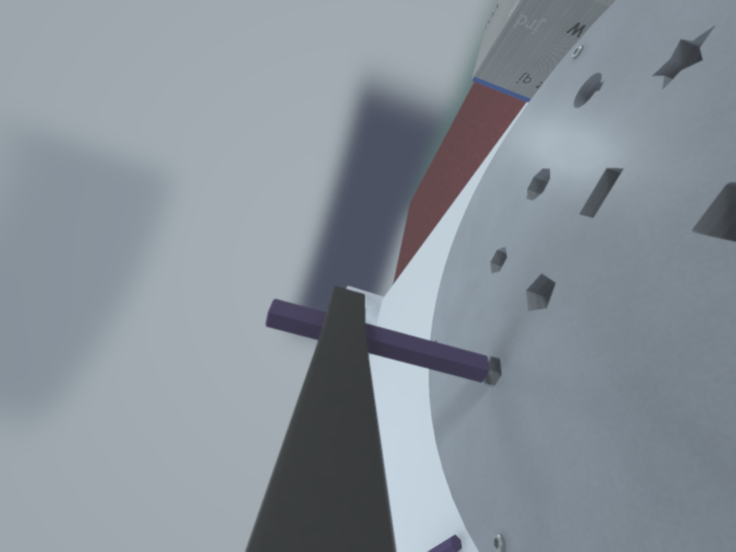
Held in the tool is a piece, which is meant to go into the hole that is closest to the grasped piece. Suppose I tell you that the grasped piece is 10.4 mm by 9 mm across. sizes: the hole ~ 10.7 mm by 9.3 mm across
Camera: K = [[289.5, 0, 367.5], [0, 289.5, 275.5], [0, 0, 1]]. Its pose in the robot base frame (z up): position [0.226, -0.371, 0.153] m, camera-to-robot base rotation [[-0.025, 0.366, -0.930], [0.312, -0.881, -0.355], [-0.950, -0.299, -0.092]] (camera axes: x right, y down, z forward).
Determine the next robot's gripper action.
It's lined up and straight, so guide it straight in.

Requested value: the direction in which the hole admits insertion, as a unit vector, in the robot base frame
[0.00, 0.00, -1.00]

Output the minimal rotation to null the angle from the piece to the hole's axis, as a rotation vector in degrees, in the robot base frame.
[-1, -1, 0]

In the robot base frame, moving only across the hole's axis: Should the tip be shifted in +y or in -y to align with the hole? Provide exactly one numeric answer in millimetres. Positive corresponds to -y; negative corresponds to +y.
0.0

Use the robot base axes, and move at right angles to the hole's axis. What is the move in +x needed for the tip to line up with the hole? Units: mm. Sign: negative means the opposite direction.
0.0

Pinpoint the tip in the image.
[482, 368]

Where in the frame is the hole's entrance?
[491, 371]

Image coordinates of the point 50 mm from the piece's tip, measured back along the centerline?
[341, 330]

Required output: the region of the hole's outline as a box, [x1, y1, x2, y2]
[483, 356, 500, 386]

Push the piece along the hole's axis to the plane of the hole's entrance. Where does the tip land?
[491, 371]

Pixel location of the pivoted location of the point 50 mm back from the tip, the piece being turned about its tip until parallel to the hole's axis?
[342, 327]
